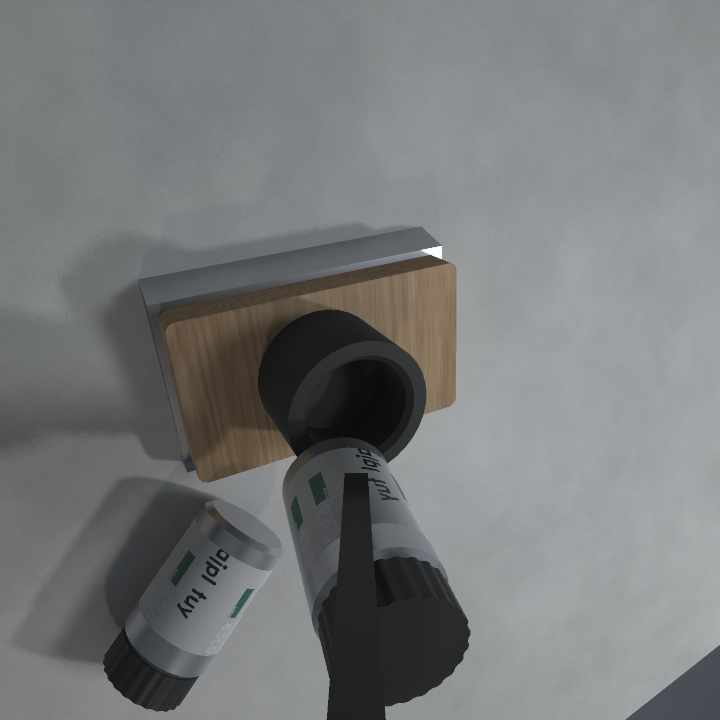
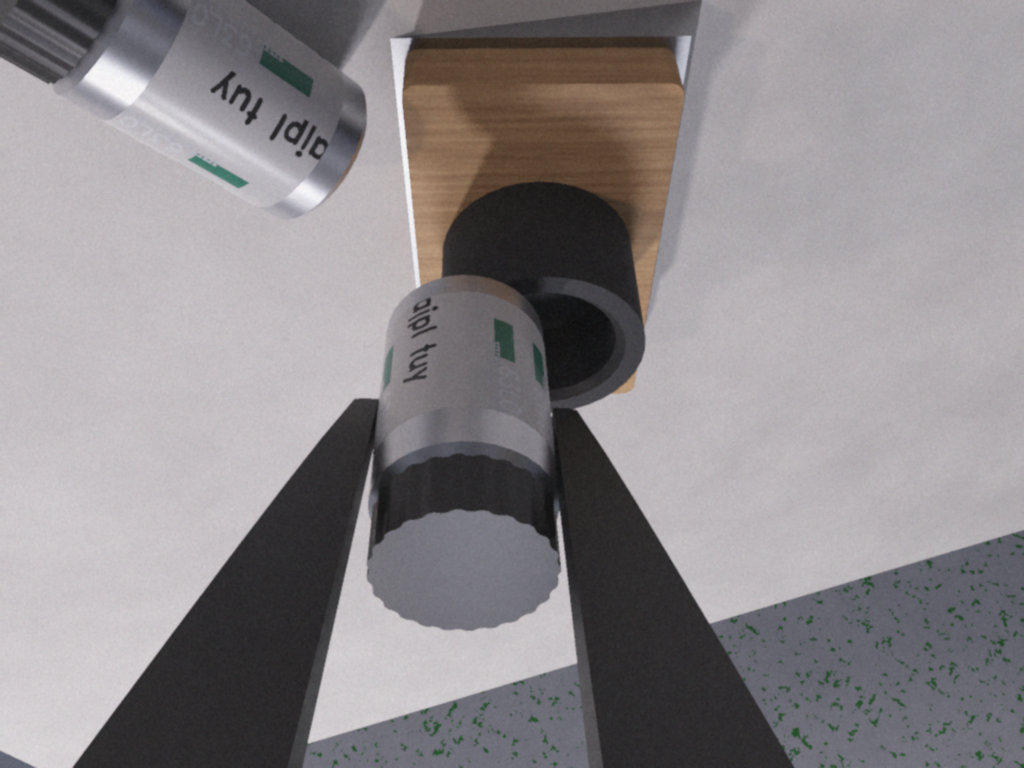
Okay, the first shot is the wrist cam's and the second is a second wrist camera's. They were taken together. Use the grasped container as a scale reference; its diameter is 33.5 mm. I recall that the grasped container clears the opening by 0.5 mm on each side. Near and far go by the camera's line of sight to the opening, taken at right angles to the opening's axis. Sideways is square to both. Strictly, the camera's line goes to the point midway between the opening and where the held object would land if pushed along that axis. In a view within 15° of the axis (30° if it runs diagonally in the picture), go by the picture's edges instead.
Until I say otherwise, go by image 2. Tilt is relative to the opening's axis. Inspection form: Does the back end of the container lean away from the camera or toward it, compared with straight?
The back end leans 10.2° toward the camera.
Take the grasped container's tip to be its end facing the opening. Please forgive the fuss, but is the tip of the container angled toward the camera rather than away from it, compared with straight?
No
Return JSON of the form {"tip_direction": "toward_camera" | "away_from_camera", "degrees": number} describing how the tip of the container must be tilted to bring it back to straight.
{"tip_direction": "toward_camera", "degrees": 10.2}
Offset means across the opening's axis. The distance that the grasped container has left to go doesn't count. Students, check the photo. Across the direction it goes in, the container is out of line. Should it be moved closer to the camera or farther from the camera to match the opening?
Farther
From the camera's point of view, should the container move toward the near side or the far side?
Toward the far side.
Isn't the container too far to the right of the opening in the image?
No
